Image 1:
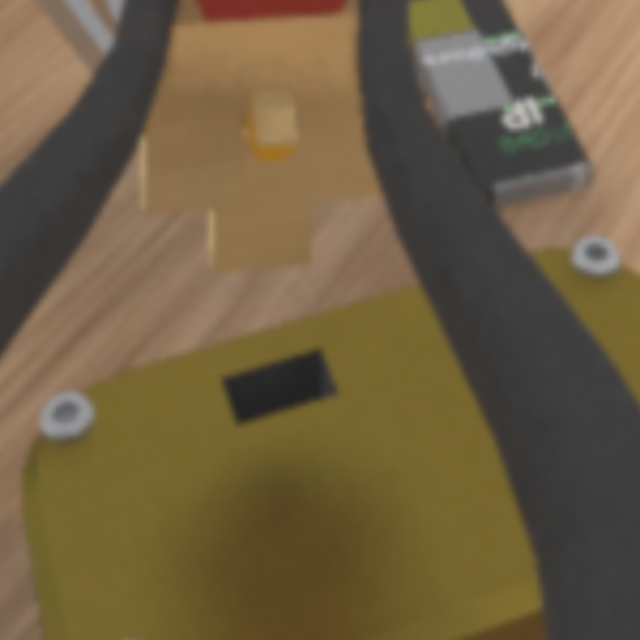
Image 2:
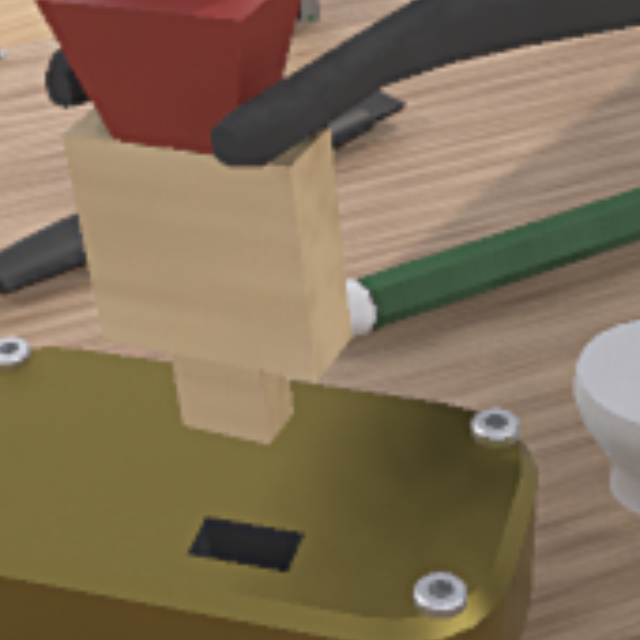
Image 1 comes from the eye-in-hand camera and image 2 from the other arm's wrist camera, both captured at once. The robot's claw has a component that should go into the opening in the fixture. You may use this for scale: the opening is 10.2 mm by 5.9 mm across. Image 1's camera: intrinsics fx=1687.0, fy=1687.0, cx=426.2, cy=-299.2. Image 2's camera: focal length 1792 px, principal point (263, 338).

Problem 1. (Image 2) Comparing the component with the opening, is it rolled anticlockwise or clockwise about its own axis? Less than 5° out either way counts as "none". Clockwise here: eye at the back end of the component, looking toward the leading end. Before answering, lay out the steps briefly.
Across its leading end, its midline runs from (197, 412) to (280, 430)
Matched to the opening, that would run from (194, 417) to (283, 425)
So it's rolled about 10° clockwise
=> Clockwise

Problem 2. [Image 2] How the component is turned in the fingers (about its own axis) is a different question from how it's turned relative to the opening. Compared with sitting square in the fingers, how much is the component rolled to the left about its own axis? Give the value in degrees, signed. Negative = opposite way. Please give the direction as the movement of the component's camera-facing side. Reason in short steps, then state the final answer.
Across its leading end, its midline runs from (197, 412) to (280, 430)
Square in the fingers, that would run from (202, 407) to (275, 435)
So it's rolled about 11° to the right
=> -11

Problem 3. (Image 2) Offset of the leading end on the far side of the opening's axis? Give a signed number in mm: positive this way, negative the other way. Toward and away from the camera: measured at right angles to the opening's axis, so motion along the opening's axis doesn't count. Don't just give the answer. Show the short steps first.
Image 2: leading end at (238, 421), opening at (245, 543)
Image 1: leading end at (259, 251), opening at (279, 385)
Let g be the gap along the axis, d the offset away from image 2's camera, and s the offset to the right in image 2
s ≈ 0.1 mm
In image 2 it looks 11.0 mm out along the axis: 0.75 g + 0.66 d = 11.0
In image 1 it looks 11.6 mm out along the axis: 0.63 g - 0.64 d - 0.43 s = 11.6
Solving: g = 16.4 mm, d = -2.0 mm
=> -2.0

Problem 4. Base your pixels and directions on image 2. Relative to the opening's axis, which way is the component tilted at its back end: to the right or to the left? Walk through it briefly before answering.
Leading end at (238, 421)
30 mm back along its center line: (193, 124)
If it were straight, that would be at (219, 126)
The difference has a component of 26.3 px to the left
At about 12.35 px/mm, that's 26.3 / 12.35 = 2.1 mm
Its back end leans asin(2.1 / 30) = 4° that way, so its leading end points to the right
=> Left

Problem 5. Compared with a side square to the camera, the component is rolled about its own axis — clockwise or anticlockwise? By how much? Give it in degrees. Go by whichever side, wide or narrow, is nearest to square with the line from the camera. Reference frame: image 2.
33° clockwise

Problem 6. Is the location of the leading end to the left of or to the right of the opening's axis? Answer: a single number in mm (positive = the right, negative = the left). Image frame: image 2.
0.1
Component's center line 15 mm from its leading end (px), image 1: (263, 126)
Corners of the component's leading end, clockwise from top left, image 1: (211, 238), (302, 230), (308, 265), (215, 273)
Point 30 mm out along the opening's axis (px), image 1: (266, 153)
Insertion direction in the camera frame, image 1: [0.00, 0.87, 0.48]
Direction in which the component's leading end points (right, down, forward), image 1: [-0.07, 0.89, 0.46]
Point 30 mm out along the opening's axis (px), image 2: (229, 283)
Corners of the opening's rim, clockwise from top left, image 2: (205, 516), (305, 533), (287, 572), (186, 554)
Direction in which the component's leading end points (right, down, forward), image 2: [0.12, 0.83, 0.55]
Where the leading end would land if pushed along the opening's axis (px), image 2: (247, 557)
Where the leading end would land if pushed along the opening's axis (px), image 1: (266, 373)

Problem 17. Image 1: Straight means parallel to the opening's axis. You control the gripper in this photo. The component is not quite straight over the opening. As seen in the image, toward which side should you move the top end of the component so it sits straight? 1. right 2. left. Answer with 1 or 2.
2

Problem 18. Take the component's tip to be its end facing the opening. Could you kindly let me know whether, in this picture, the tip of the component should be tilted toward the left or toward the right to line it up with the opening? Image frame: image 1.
The tip should be tilted toward the right.
